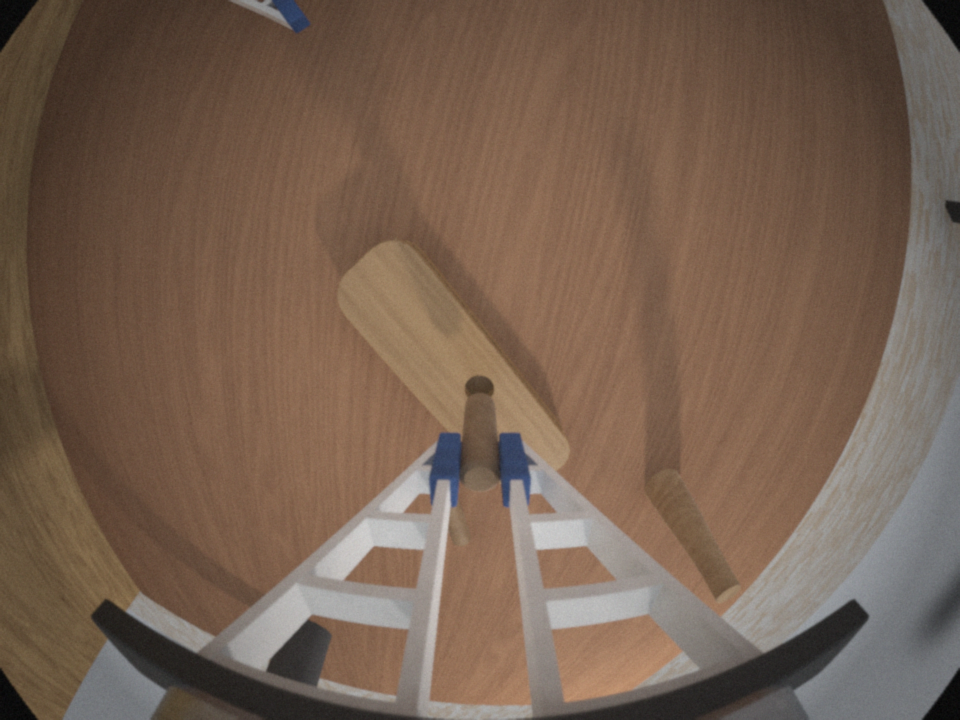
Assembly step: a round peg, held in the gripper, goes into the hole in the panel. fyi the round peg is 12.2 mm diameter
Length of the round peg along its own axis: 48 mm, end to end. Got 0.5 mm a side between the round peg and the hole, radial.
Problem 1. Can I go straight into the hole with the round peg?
Yes. It's lined up and straight, so push it straight in.
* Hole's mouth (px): [479, 389]
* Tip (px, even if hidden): [479, 405]
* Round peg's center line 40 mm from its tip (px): [479, 463]
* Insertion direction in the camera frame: [0.00, -0.33, 0.94]
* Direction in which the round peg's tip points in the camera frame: [0.00, -0.34, 0.94]
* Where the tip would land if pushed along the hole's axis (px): [479, 390]
